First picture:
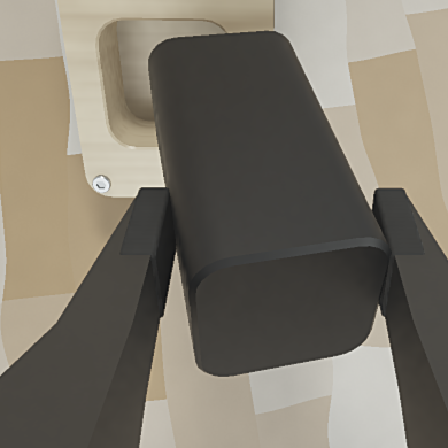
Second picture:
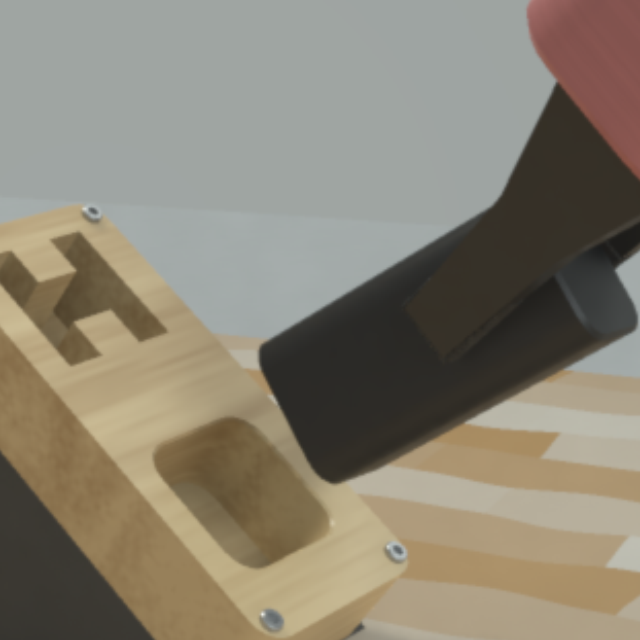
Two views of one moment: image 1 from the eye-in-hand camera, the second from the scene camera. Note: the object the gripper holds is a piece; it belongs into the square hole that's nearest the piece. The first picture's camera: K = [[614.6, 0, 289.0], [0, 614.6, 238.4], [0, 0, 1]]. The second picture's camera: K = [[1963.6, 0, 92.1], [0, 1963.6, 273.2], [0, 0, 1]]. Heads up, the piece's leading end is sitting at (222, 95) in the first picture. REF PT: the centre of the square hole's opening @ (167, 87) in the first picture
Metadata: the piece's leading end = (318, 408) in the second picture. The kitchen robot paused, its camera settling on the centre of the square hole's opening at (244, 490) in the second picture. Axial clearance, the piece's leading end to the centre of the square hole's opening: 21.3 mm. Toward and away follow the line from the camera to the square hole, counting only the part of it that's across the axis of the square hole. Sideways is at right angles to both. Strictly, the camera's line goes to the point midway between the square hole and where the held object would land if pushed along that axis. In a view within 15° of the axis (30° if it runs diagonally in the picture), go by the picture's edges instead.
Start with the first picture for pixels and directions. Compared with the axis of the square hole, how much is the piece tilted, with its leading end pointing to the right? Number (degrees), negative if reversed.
-19
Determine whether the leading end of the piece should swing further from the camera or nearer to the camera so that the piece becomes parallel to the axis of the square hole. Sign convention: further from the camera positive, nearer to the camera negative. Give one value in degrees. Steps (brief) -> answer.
Leading end at (222, 95)
50 mm back along its center line: (258, 211)
If it were straight, that would be at (208, 160)
The difference has a component of 35.7 px further from the camera
At about 3.84 px/mm, that's 35.7 / 3.84 = 9.3 mm
Its rear end leans asin(9.3 / 50) = 11° that way, so its leading end points nearer to the camera
So: 11
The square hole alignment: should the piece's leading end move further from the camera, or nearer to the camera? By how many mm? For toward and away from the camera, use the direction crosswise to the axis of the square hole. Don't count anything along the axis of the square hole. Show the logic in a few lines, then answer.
The first picture: leading end at (222, 95), square hole at (167, 87)
The second picture: leading end at (318, 408), square hole at (244, 490)
Let g be the gap along the axis, d the offset away from the first picture's camera, and s the offset to the right in the first picture
s ≈ 16.6 mm
In the first picture it looks -5.7 mm out along the axis: 0.32 g + 0.94 d - 0.12 s = -5.7
In the second picture it looks 29.0 mm out along the axis: 0.78 g - 0.41 d + 0.47 s = 29.0
Solving: g = 21.3 mm, d = -11.2 mm
So: 11.2 mm further
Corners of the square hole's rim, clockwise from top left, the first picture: (94, 20), (230, 21), (233, 148), (111, 147)
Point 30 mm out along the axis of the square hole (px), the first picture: (153, 117)
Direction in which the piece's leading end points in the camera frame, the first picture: [-0.25, -0.72, 0.65]
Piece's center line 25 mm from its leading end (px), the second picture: (393, 365)
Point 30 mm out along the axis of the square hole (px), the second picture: (299, 416)
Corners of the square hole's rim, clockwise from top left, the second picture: (142, 453), (241, 411), (343, 526), (247, 575)
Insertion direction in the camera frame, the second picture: [-0.43, 0.69, 0.59]
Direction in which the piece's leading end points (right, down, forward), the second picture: [-0.73, 0.48, 0.49]
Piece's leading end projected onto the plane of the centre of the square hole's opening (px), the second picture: (279, 459)
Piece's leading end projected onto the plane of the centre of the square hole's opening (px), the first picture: (226, 76)
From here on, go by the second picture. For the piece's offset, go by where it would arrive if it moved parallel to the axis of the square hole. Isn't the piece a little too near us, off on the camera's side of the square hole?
No
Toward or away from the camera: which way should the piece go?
Toward the camera
